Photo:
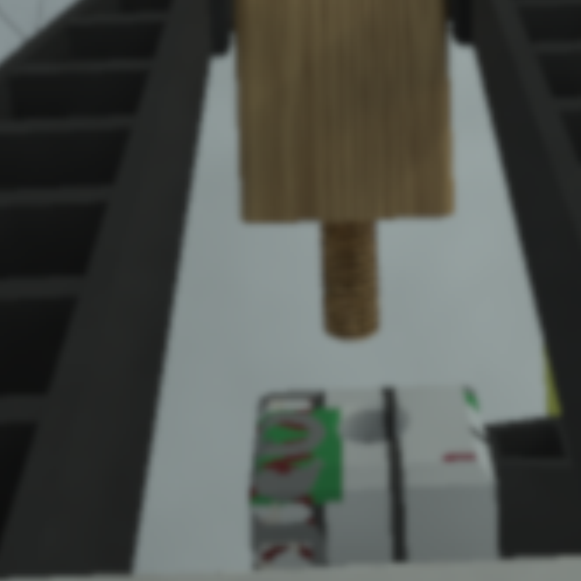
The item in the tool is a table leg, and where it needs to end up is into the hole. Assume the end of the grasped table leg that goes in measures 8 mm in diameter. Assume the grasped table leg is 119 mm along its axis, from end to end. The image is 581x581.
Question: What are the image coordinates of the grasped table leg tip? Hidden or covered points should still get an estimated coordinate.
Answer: (351, 328)

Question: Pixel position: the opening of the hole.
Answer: (370, 420)

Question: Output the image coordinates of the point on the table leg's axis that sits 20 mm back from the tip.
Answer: (346, 182)

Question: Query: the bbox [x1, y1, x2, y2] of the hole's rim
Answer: [337, 402, 403, 439]

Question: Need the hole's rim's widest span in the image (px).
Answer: 66

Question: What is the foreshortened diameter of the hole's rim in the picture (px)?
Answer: 36

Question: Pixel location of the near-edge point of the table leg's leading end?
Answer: (352, 342)

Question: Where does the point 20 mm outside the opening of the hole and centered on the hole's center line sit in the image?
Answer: (364, 273)

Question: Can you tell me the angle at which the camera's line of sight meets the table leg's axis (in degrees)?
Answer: 64

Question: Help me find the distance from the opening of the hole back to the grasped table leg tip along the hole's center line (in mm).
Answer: 11.5

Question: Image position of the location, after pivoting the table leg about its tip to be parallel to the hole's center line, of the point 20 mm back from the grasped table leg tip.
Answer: (345, 182)

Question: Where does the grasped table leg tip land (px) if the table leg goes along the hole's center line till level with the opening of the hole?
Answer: (355, 411)

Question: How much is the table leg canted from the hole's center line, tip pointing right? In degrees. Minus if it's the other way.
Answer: 0

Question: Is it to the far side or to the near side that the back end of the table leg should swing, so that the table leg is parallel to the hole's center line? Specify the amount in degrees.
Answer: 0°

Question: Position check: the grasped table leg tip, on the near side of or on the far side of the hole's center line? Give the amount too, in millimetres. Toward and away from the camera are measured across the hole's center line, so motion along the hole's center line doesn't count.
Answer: 2.4 mm to the far side

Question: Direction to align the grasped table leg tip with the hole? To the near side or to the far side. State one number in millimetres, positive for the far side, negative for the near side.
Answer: -2.4
